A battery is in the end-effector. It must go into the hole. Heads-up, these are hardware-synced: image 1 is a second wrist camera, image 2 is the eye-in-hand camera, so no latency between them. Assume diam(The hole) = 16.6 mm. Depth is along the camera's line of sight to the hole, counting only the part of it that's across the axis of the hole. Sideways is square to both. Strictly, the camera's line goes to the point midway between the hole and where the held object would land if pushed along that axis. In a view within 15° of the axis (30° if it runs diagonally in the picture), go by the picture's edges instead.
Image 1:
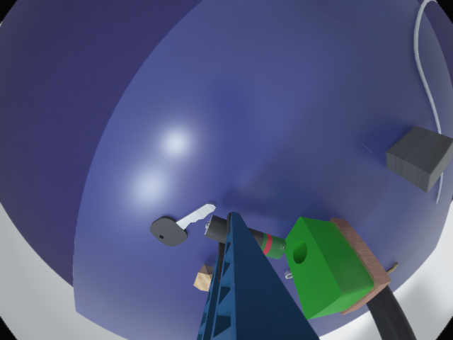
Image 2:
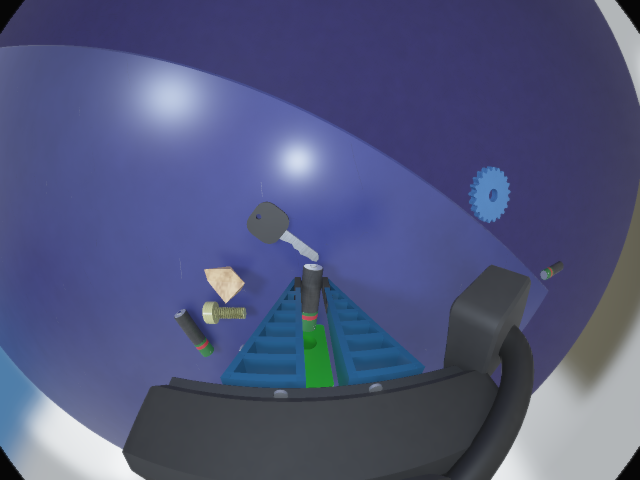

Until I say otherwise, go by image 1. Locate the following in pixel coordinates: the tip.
(280, 249)

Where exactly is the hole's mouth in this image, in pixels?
(299, 252)

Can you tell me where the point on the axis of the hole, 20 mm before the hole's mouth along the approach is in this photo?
(275, 250)

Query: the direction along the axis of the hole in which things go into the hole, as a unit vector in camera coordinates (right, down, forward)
[0.96, 0.26, 0.10]

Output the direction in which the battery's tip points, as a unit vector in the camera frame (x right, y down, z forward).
[0.93, 0.38, 0.03]

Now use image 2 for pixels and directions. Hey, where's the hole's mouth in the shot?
(306, 342)

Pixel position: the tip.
(306, 327)

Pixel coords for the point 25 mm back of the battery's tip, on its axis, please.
(309, 298)

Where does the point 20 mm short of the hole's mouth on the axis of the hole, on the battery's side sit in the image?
(306, 323)

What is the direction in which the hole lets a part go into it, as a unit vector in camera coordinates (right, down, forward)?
[-0.04, 0.94, 0.33]

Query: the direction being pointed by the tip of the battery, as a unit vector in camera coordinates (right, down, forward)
[-0.11, 0.97, 0.21]

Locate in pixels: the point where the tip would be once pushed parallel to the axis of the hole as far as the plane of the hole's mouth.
(306, 341)

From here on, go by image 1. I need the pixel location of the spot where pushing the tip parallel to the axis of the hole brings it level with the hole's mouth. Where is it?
(299, 250)

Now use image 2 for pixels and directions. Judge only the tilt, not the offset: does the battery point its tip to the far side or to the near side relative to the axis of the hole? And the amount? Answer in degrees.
6° to the near side

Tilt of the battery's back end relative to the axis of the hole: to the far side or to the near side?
Far side

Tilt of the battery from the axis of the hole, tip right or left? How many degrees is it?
5° left
